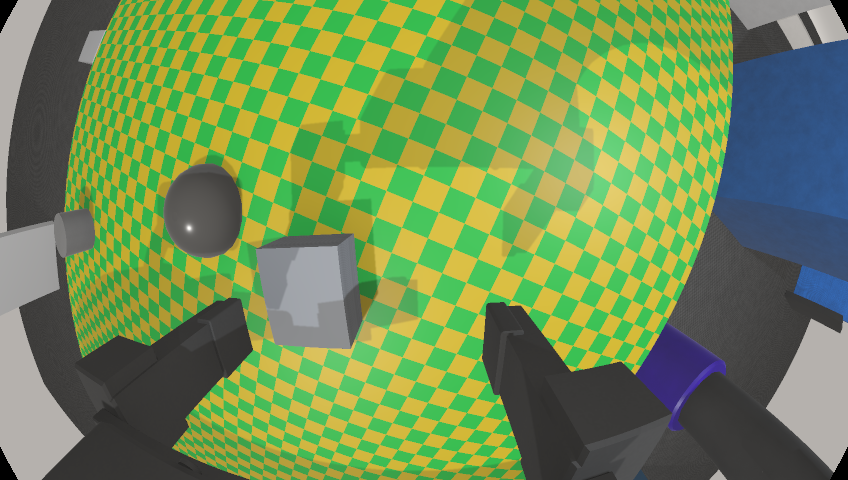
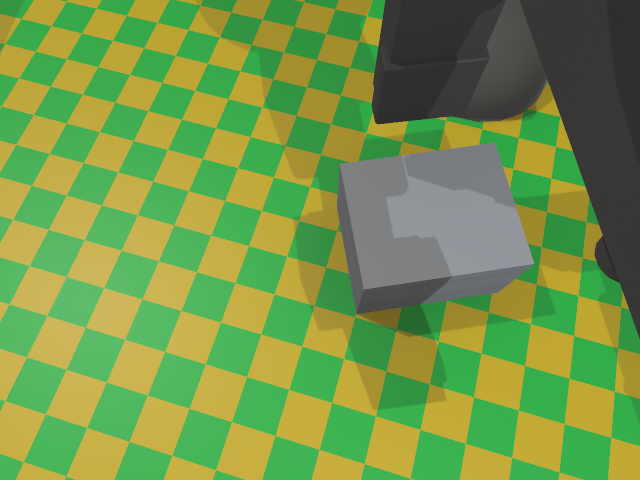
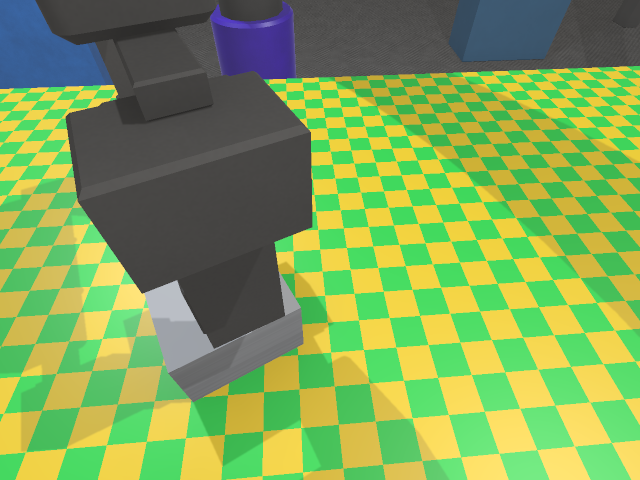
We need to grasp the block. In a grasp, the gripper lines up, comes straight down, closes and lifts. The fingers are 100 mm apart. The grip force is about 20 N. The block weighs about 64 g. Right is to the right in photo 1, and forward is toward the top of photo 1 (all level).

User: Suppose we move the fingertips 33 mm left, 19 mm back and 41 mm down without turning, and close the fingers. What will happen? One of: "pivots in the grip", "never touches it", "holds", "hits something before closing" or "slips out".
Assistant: holds

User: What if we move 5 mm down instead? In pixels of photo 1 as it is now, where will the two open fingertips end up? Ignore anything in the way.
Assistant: (253, 320) and (481, 326)

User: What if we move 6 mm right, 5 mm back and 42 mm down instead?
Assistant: (296, 300) and (479, 301)

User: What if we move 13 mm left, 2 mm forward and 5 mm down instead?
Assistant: (229, 315) and (449, 324)

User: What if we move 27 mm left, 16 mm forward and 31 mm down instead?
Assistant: (231, 269) and (415, 271)
